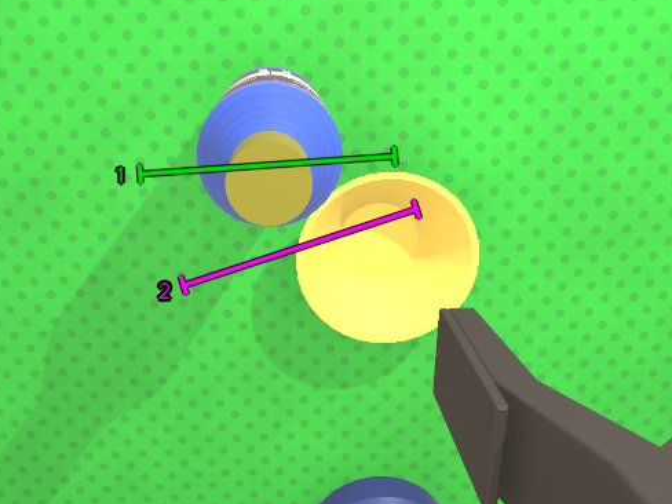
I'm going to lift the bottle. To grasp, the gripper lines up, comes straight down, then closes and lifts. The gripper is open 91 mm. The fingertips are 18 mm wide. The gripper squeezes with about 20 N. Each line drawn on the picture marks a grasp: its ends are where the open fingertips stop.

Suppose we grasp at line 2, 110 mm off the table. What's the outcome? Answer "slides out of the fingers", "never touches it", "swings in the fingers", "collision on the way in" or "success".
never touches it
